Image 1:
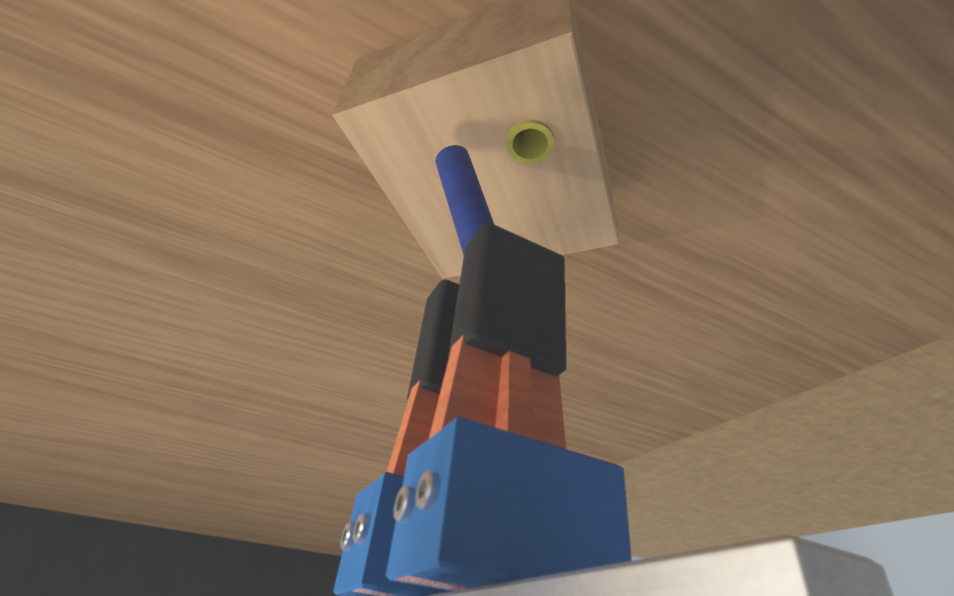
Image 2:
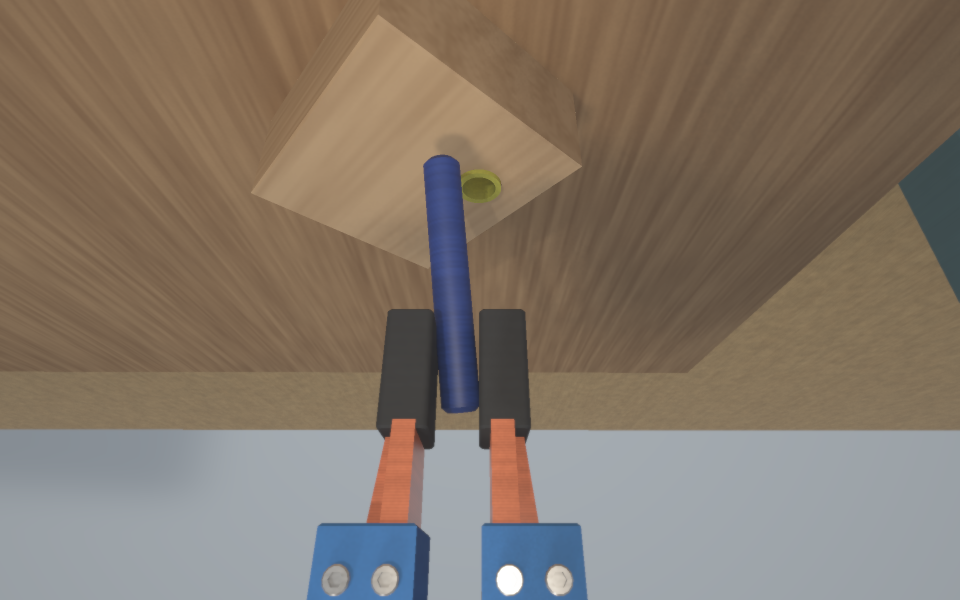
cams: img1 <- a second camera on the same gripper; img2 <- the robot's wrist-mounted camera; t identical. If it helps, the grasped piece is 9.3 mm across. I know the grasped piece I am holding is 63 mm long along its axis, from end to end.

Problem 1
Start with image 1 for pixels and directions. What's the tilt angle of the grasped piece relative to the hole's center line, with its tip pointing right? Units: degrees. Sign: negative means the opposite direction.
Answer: -19
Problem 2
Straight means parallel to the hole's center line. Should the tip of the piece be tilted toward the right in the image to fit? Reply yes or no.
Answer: yes
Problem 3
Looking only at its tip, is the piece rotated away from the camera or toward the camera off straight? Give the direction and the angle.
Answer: Toward the camera, 3°
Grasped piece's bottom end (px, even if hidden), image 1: (451, 156)
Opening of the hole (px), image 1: (530, 144)
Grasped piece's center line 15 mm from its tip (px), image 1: (464, 194)
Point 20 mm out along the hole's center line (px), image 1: (529, 192)
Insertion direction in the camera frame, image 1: [0.07, -0.80, 0.60]
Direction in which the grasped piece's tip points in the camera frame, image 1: [-0.25, -0.81, 0.53]
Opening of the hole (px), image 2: (478, 188)
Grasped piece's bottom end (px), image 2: (441, 160)
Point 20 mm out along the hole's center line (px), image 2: (478, 244)
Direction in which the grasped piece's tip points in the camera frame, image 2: [-0.09, -0.98, 0.17]
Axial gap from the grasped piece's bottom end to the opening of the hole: 7.0 mm
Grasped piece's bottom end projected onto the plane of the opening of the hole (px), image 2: (442, 140)
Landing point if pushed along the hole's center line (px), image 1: (453, 140)
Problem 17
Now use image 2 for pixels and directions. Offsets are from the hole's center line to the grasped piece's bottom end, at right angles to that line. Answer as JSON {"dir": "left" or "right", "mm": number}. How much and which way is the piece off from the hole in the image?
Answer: {"dir": "left", "mm": 10.6}
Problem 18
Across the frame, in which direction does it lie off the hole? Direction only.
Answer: left
